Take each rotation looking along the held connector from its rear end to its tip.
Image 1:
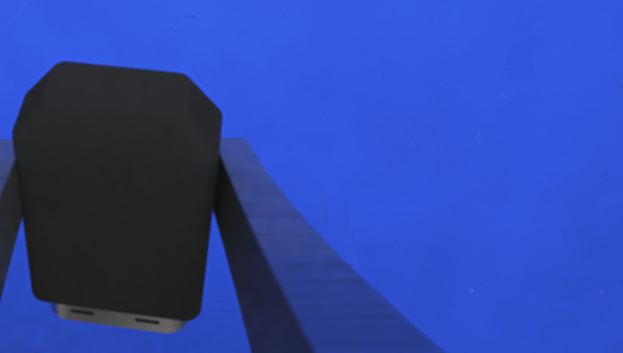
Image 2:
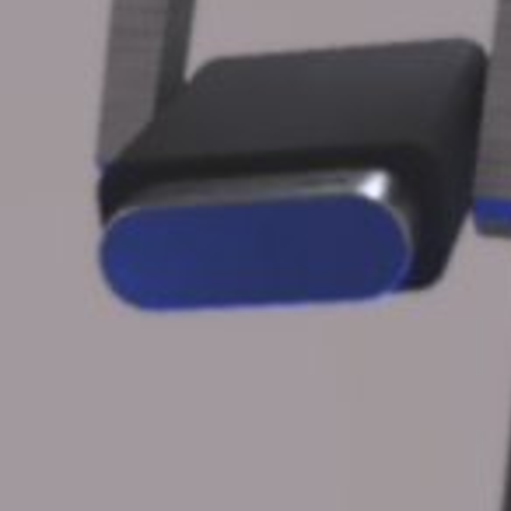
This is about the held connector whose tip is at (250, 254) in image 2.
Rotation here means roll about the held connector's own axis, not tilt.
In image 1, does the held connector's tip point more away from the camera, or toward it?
Away
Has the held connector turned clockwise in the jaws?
Yes
